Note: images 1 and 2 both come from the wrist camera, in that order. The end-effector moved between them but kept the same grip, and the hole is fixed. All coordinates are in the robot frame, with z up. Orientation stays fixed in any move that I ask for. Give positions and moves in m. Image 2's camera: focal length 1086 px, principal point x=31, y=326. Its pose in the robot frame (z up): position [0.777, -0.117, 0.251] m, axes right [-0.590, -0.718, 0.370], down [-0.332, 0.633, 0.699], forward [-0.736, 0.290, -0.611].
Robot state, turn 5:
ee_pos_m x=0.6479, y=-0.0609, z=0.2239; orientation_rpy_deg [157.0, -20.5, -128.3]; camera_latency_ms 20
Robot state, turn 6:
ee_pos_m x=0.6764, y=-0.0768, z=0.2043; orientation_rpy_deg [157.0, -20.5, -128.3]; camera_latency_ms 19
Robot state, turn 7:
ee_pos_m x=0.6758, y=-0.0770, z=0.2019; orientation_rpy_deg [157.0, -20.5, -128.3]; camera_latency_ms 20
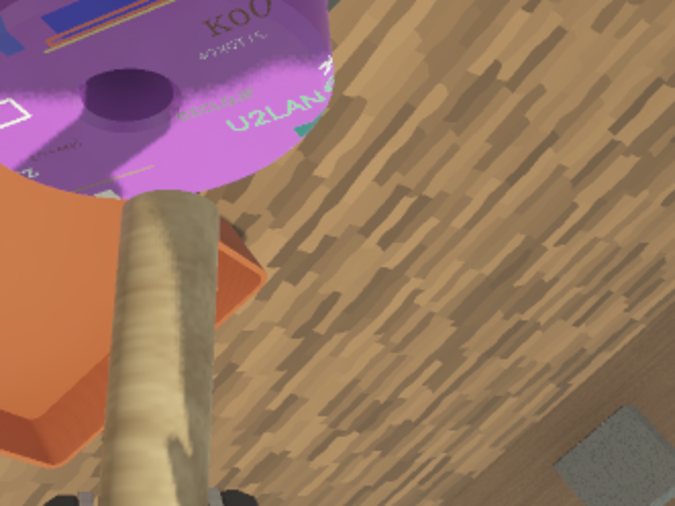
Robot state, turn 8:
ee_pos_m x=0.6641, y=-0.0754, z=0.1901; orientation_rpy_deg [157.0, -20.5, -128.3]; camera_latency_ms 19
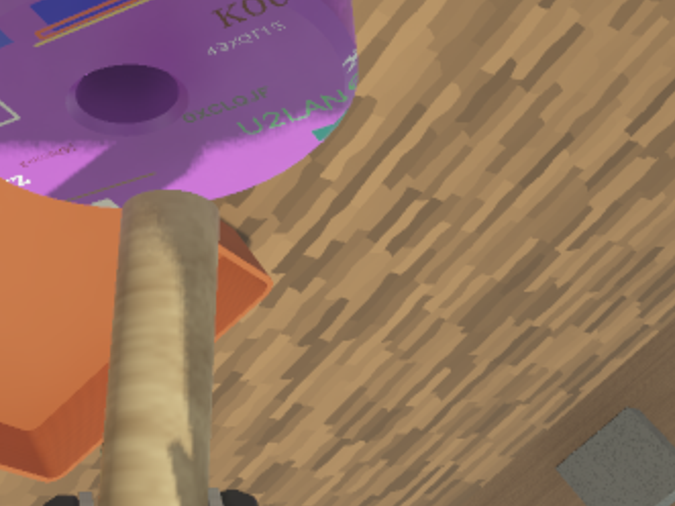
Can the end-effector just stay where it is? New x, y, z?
x=0.6641, y=-0.0754, z=0.1901
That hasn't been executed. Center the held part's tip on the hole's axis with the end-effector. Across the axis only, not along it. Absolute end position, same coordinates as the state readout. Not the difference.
x=0.6752, y=-0.0756, z=0.1902
